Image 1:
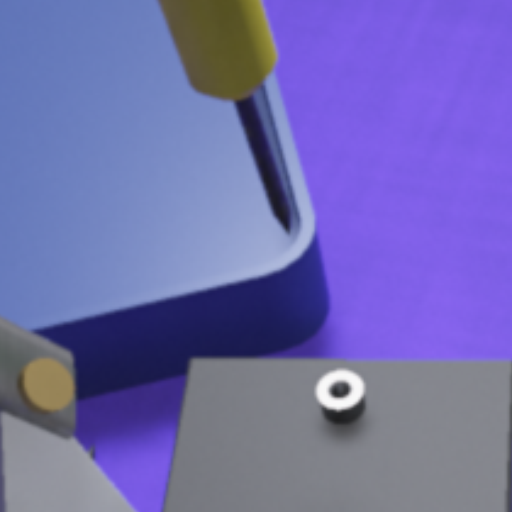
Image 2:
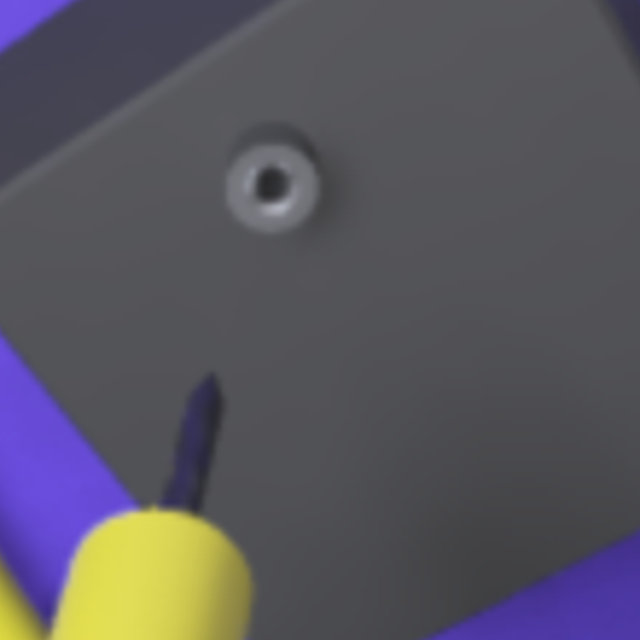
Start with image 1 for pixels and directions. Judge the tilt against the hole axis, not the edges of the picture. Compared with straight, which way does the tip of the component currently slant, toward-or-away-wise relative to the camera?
Toward the camera
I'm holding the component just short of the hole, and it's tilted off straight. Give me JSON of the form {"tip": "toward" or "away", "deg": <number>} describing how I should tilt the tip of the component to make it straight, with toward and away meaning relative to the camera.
{"tip": "away", "deg": 4}
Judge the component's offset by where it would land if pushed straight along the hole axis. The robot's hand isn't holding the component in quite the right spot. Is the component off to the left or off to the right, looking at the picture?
It's off to the left.
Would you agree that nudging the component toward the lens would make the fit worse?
No
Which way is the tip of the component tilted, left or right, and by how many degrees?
Right, 5 degrees
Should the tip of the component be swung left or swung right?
It should be swung left.
